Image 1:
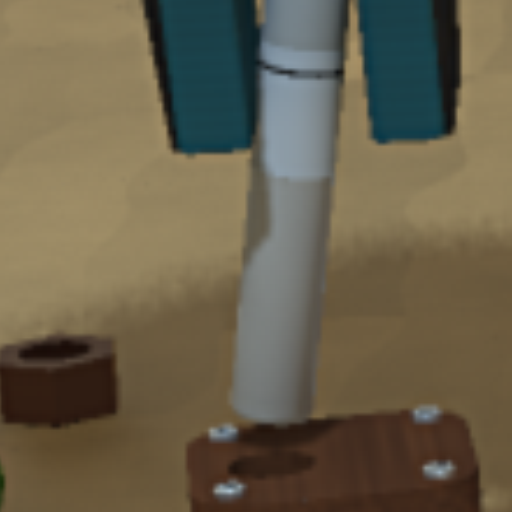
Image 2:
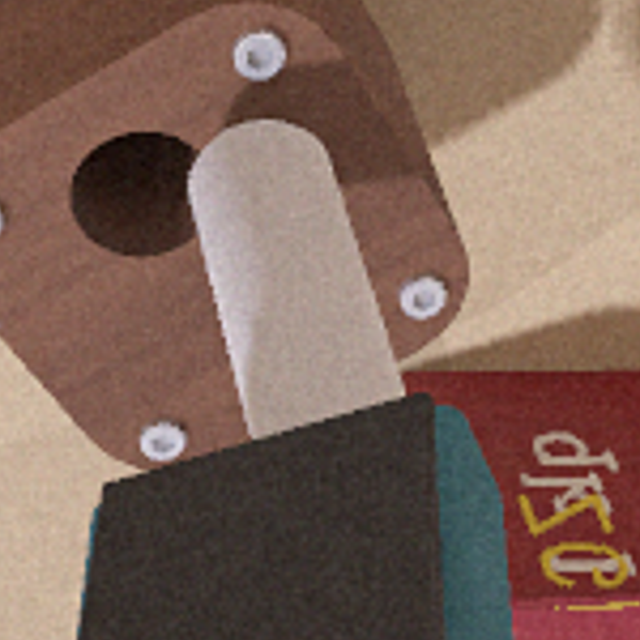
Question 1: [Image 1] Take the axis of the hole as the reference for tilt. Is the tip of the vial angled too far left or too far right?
Too far left
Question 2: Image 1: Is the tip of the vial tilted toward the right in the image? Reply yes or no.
no
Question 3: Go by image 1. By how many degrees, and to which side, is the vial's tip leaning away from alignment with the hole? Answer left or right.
10 degrees, left
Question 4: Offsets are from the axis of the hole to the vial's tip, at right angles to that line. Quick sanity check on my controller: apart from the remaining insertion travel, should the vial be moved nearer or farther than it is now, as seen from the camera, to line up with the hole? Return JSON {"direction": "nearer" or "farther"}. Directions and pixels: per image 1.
{"direction": "nearer"}
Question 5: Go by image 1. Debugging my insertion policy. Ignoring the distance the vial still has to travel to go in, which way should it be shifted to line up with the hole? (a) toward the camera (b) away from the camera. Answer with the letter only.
a
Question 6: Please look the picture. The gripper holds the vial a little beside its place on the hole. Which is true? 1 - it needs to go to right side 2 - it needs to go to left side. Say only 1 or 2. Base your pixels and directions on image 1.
2
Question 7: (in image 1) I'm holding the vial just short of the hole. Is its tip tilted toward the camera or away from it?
Away from the camera.
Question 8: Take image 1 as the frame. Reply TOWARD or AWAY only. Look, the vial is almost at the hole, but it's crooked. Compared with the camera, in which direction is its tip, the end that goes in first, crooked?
AWAY
